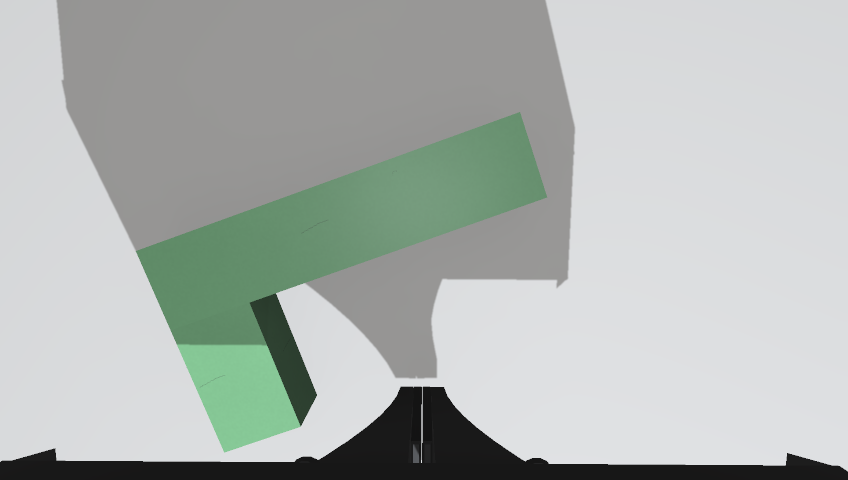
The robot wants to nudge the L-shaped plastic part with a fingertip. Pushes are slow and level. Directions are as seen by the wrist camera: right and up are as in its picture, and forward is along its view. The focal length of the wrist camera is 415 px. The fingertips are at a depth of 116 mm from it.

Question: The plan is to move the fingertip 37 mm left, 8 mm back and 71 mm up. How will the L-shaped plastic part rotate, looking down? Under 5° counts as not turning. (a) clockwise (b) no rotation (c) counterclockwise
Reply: c

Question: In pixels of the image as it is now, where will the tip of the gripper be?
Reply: (278, 134)

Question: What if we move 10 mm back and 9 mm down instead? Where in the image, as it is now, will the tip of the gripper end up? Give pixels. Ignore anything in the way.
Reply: (422, 444)

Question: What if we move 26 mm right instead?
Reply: (515, 394)
